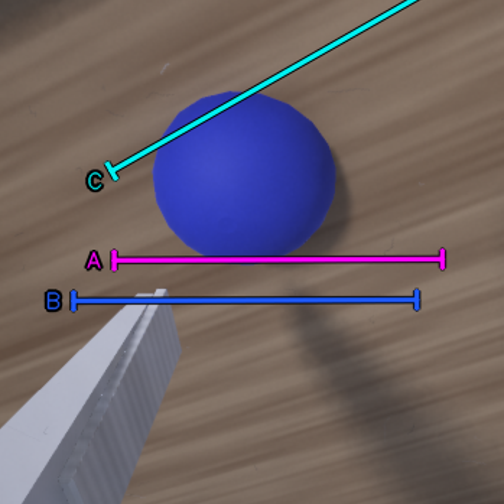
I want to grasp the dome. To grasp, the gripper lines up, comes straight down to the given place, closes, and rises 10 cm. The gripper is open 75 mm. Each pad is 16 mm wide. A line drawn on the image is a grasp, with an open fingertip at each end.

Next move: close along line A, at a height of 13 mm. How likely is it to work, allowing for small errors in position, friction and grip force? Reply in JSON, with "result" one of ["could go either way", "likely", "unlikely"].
{"result": "unlikely"}
